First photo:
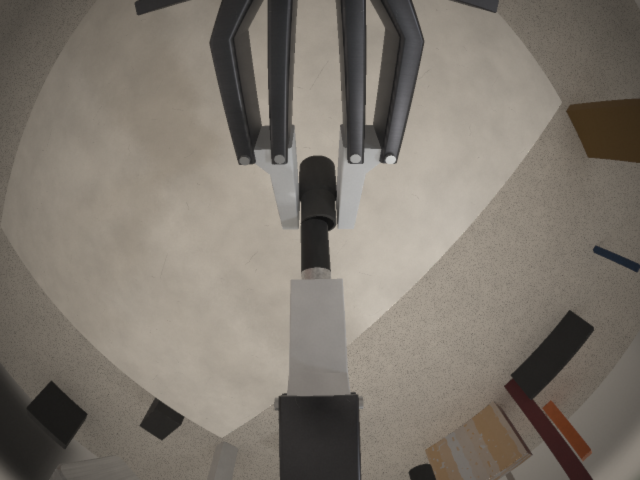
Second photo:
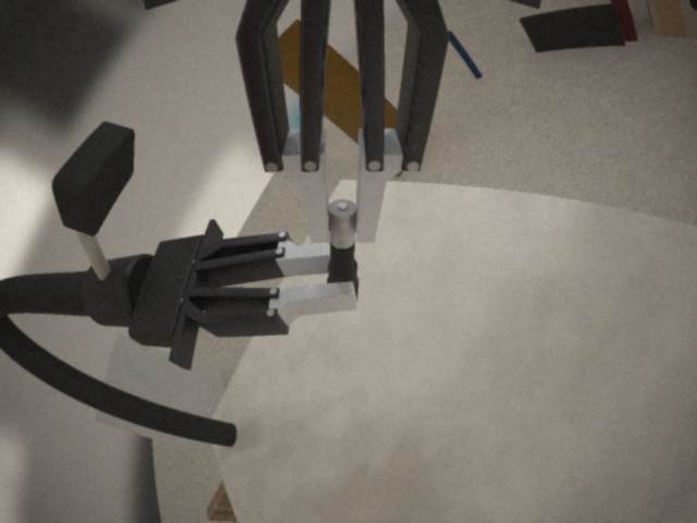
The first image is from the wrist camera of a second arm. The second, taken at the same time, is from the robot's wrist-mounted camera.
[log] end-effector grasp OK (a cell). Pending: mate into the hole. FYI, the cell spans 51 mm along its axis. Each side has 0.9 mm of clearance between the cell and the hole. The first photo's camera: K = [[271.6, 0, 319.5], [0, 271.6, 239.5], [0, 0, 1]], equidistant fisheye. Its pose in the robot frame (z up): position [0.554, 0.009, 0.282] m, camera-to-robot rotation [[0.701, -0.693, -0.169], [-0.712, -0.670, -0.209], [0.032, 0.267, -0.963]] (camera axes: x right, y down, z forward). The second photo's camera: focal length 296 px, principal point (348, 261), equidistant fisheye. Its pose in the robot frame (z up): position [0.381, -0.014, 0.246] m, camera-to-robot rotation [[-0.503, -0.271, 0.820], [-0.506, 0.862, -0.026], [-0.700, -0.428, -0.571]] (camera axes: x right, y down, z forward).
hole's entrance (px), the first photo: (318, 224)
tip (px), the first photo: (314, 225)
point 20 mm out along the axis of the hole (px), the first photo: (319, 258)
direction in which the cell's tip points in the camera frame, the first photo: [-0.04, -0.87, 0.48]
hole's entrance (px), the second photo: (342, 265)
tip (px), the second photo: (342, 267)
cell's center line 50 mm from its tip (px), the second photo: (342, 207)
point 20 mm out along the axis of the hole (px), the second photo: (342, 245)
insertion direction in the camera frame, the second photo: [-0.01, 0.60, 0.80]
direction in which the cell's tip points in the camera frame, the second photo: [-0.02, 0.61, 0.79]
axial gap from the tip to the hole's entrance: 0.9 mm
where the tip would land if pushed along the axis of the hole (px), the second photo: (342, 268)
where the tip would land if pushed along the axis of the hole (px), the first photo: (314, 224)
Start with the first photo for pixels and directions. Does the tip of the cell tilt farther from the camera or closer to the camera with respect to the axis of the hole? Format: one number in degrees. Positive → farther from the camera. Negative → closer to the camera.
0
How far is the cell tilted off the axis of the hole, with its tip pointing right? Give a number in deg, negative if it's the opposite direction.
-1
